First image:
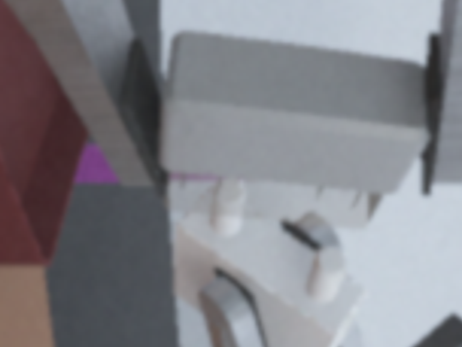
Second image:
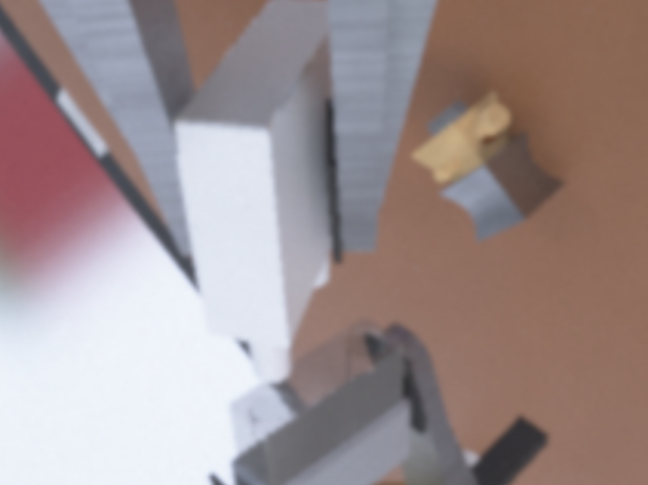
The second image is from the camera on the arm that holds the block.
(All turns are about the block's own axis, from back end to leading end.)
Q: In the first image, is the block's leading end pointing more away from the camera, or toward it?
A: Toward

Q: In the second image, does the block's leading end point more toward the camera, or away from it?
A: Away

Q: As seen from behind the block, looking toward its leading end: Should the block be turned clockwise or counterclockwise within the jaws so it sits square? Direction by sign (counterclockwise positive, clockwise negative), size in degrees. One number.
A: 14

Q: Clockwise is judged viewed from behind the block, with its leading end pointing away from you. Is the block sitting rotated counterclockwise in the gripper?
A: No
